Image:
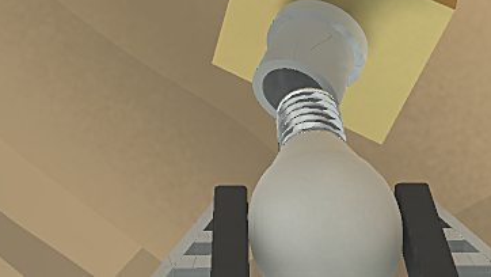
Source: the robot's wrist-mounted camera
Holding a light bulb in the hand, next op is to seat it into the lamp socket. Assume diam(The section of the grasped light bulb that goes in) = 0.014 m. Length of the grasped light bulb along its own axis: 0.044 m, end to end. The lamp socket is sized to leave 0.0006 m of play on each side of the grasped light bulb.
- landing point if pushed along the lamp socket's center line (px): (314, 97)
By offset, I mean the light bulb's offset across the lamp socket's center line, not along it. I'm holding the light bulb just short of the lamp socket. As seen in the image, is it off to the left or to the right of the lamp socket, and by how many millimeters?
To the right, 4 mm
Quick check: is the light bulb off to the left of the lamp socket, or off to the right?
It's off to the right.
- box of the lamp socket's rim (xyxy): [262, 68, 327, 121]
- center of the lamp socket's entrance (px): (294, 95)
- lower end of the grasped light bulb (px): (307, 112)
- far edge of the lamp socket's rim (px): (285, 115)
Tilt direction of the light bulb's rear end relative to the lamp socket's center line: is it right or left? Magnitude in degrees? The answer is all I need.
right, 19°
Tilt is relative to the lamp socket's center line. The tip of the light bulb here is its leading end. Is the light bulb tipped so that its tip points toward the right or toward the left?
Its tip points toward the left.
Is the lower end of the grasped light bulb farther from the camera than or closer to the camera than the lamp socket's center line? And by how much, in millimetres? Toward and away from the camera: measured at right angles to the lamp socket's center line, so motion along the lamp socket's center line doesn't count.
closer, 2 mm
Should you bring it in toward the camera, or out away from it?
Out away from it
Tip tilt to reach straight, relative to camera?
14° toward the camera.
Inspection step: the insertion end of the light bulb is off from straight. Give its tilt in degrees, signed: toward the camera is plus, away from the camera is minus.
-14°
